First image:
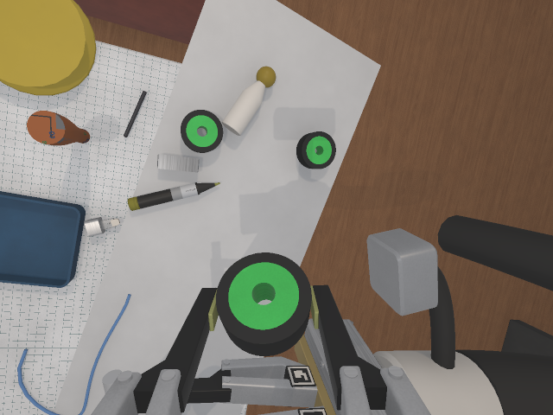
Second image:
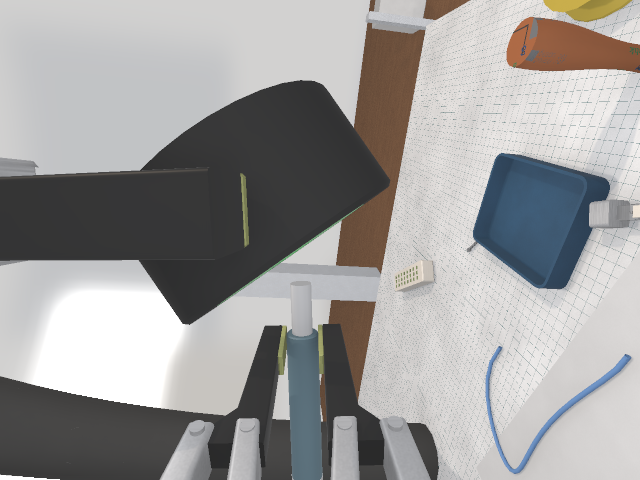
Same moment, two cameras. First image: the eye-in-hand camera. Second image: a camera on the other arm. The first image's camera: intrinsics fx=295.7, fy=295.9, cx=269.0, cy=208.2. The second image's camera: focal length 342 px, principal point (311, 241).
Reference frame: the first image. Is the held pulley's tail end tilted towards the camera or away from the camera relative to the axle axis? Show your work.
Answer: If it were straight, the held pulley would be seen about 55° from end-on
It's seen about 22° from end-on
Its tail end leans 55 - 22 = 33° towards the camera, so its leading end points away from the camera
Answer: Towards

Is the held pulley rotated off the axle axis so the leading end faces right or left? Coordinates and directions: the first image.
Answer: Right

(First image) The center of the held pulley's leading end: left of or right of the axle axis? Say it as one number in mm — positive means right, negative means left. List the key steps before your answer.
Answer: Leading end at (265, 309), axle at (112, 376)
Gap along the axis ≈ 27.0 mm
Pushed straight on, it lands at (267, 350)
Its miss has a component of 158.6 px right
Scale that way ≈ 1.91 px/mm
Offset = 158.6 / 1.91 = 83.0 mm
Answer: 83.0
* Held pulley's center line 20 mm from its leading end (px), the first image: (263, 294)
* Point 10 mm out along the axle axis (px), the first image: (108, 361)
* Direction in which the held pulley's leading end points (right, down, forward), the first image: [0.04, 0.65, 0.76]
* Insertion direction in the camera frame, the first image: [0.03, 0.96, 0.27]
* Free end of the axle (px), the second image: (300, 283)
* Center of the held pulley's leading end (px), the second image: (291, 254)
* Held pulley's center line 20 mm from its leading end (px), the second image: (235, 173)
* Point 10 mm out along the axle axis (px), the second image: (299, 261)
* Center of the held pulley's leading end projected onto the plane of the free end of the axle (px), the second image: (296, 379)

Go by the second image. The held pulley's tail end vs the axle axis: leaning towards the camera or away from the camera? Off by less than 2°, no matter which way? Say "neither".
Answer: Away
